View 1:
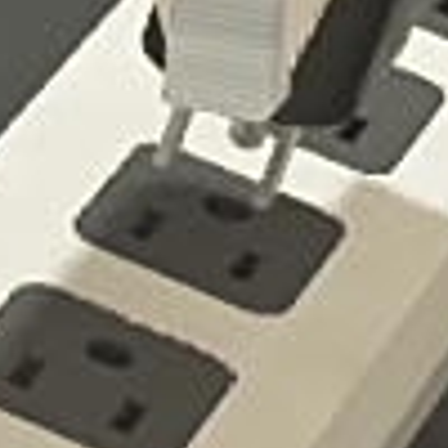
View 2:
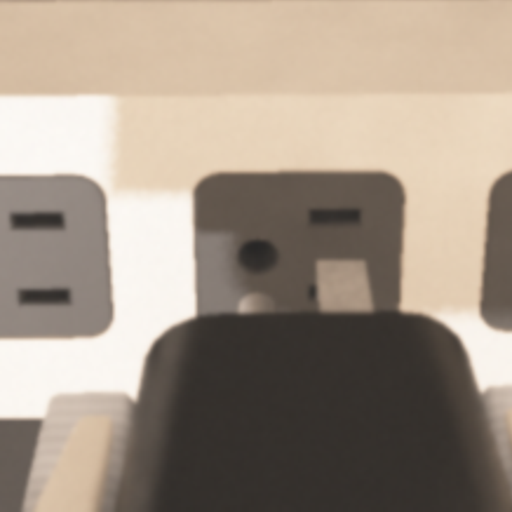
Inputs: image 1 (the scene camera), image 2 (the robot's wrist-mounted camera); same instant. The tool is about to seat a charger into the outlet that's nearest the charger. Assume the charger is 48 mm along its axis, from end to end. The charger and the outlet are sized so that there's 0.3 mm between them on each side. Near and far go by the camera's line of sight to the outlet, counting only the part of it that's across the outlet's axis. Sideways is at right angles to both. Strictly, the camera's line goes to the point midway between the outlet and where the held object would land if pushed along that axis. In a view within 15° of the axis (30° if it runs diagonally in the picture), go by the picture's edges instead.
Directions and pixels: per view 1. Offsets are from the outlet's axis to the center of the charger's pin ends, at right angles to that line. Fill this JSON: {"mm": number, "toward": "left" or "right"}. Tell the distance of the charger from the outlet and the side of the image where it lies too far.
{"mm": 0.8, "toward": "left"}
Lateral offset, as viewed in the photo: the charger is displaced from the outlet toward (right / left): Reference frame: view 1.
Left
